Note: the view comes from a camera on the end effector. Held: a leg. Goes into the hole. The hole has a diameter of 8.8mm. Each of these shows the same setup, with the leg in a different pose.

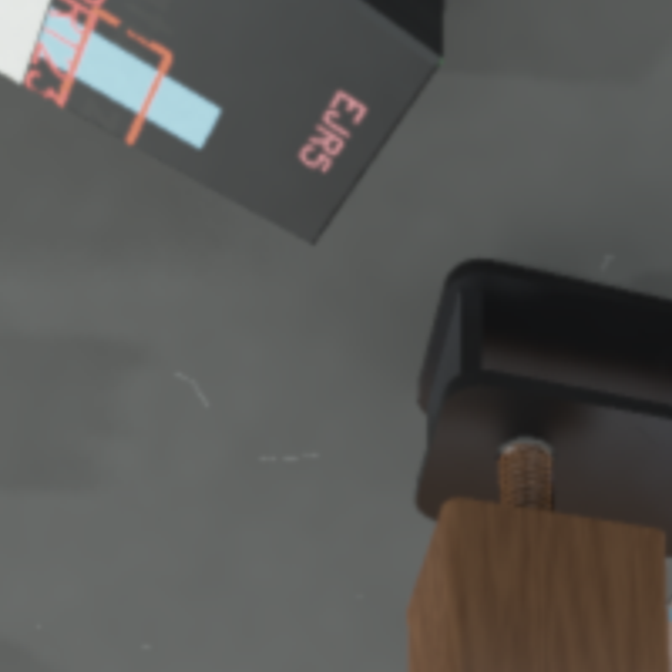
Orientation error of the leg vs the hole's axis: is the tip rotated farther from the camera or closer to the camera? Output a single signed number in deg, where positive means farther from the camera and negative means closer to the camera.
0
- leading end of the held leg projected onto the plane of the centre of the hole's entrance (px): (526, 458)

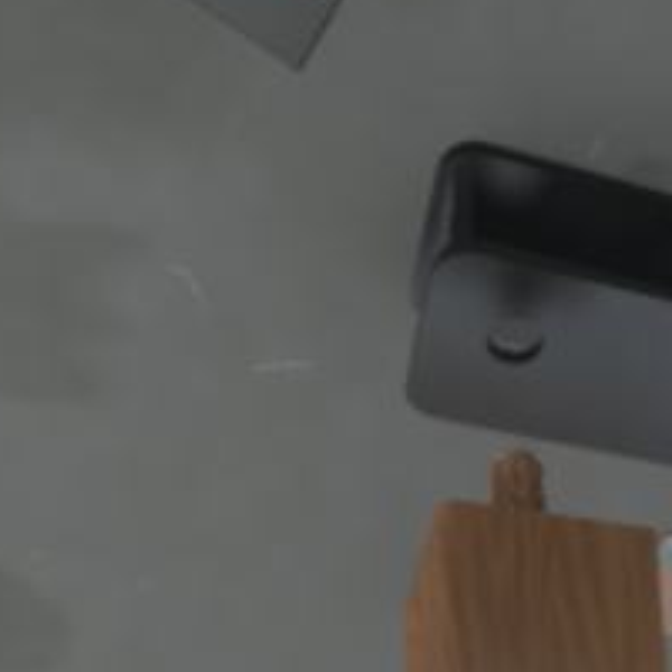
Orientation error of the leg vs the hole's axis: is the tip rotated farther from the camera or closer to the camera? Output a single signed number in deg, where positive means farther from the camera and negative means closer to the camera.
0
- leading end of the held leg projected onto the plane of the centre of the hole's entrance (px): (517, 380)

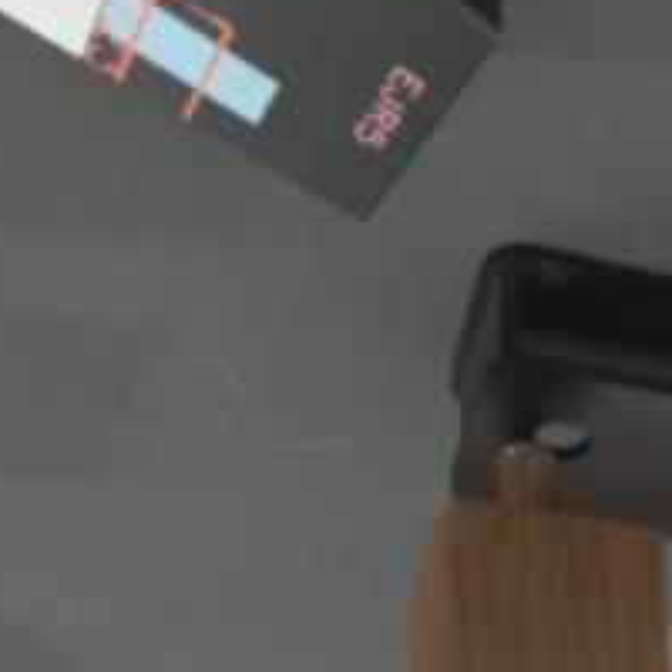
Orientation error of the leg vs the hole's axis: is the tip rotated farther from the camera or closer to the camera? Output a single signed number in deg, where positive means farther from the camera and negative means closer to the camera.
0
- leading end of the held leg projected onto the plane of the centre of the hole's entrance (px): (525, 446)

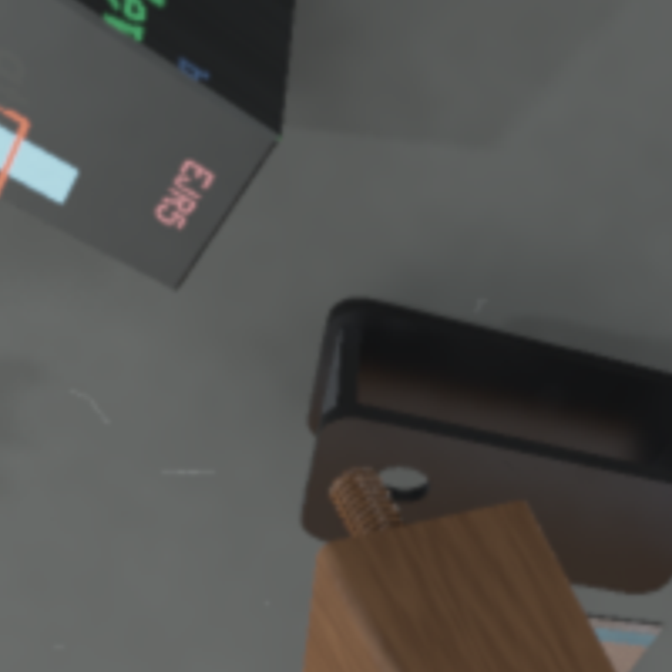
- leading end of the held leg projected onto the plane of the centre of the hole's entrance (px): (356, 444)

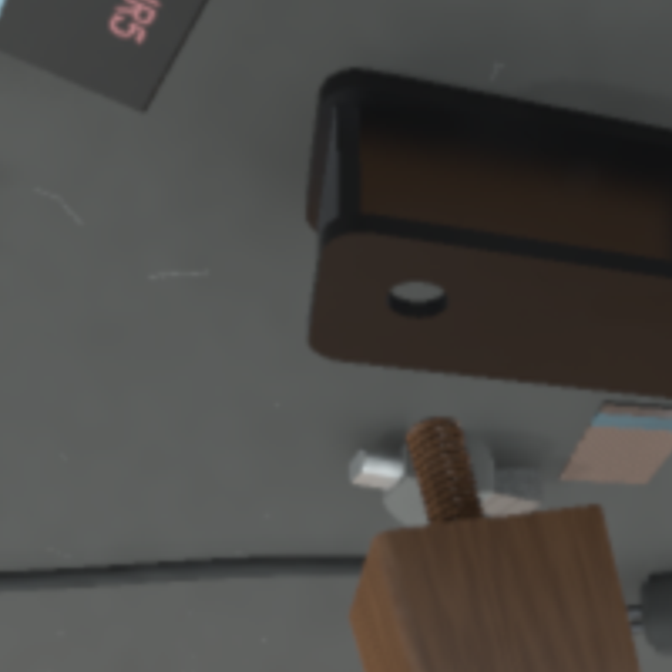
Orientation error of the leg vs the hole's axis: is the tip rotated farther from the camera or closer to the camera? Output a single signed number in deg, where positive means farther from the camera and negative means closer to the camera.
3
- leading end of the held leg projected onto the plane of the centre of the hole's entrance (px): (429, 300)

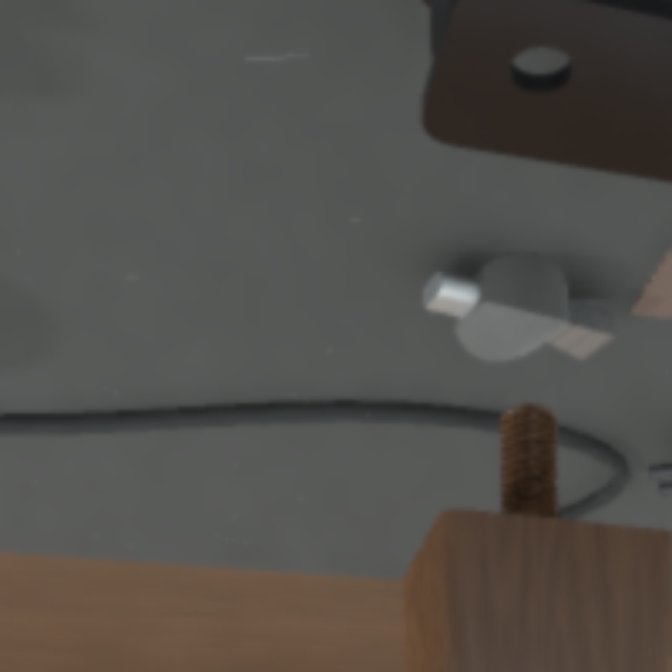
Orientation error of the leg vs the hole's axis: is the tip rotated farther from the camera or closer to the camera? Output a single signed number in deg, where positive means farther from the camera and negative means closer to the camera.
5
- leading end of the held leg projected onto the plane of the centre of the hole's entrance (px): (519, 79)

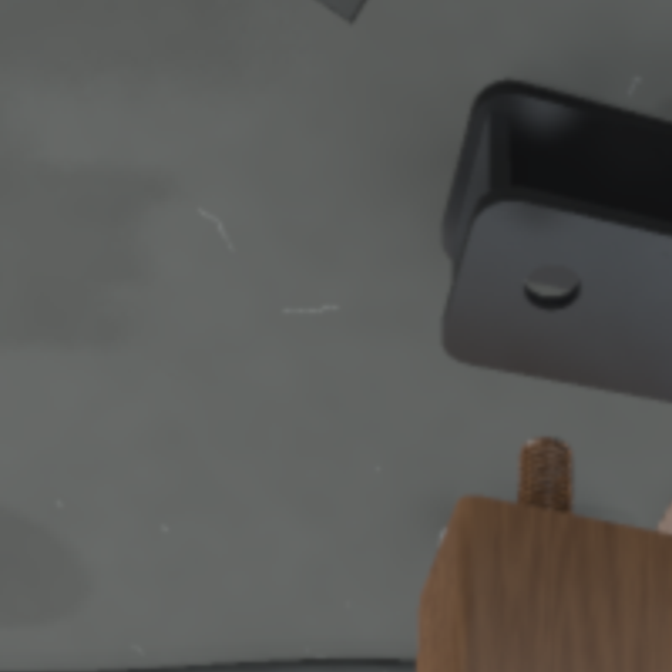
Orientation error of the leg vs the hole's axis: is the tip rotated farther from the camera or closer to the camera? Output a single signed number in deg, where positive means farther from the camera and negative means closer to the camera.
0
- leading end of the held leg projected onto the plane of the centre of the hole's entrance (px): (542, 319)

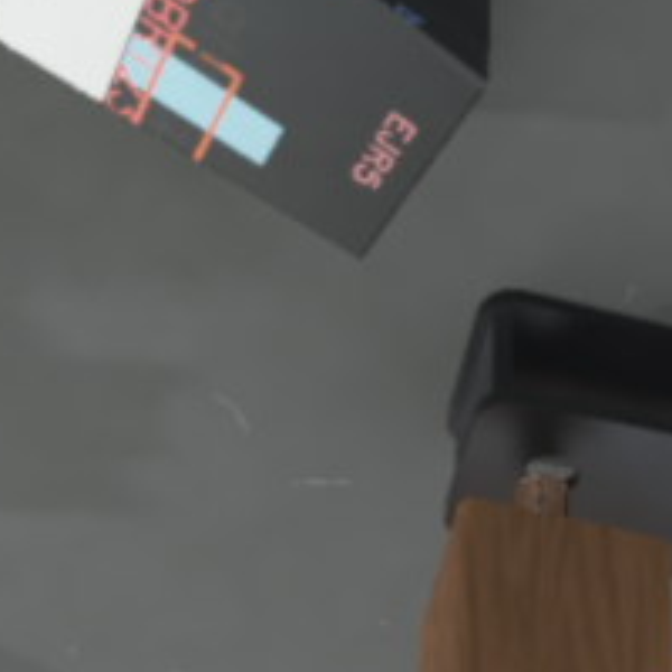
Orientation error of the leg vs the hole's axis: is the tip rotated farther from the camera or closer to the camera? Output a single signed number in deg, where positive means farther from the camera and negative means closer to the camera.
5
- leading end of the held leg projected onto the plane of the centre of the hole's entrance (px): (541, 477)
